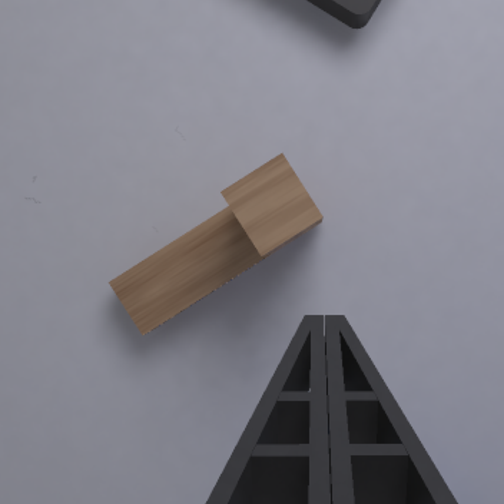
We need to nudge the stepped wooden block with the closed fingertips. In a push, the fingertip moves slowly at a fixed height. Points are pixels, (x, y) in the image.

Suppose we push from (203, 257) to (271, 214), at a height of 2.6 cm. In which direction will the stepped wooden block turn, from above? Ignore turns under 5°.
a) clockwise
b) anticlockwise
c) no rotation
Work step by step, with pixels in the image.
In the image, it goes mostly right.
The center of mass is at (242, 233).
The push's line passes through the center of mass.
Pushing right, through the center of mass, slides it with almost no turn.
Answer: c
